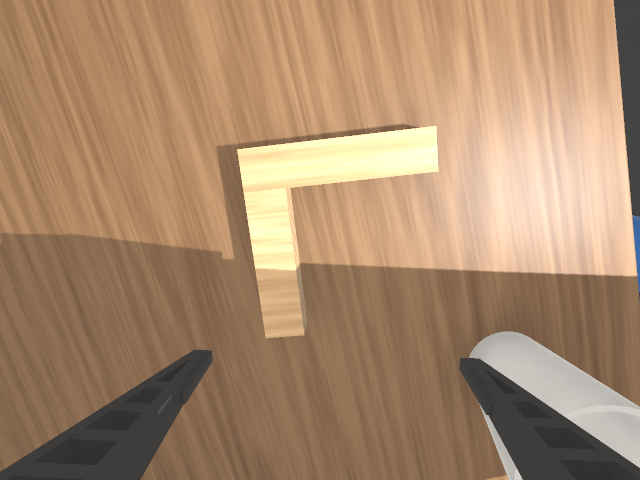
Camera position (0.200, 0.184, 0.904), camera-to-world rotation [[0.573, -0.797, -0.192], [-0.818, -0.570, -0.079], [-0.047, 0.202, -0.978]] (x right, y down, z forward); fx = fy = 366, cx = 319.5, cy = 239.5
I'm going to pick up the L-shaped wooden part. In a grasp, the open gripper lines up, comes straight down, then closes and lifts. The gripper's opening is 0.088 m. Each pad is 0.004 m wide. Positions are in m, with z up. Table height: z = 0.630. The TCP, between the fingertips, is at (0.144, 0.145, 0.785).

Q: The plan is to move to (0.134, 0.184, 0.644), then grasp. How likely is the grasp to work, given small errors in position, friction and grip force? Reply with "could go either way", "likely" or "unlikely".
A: likely

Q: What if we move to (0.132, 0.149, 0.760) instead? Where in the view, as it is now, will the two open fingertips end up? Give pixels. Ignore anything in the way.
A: (210, 342) and (415, 348)

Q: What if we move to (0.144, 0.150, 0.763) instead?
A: (220, 323) and (433, 329)

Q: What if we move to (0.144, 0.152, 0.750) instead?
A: (226, 309) and (422, 314)

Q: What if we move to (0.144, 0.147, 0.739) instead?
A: (241, 305) and (425, 310)

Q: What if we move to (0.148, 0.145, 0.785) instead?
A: (218, 346) and (467, 354)

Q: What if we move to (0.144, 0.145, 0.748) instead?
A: (238, 315) and (432, 320)

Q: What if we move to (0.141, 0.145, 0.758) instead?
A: (229, 329) and (434, 335)

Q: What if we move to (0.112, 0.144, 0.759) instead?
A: (197, 381) and (394, 387)
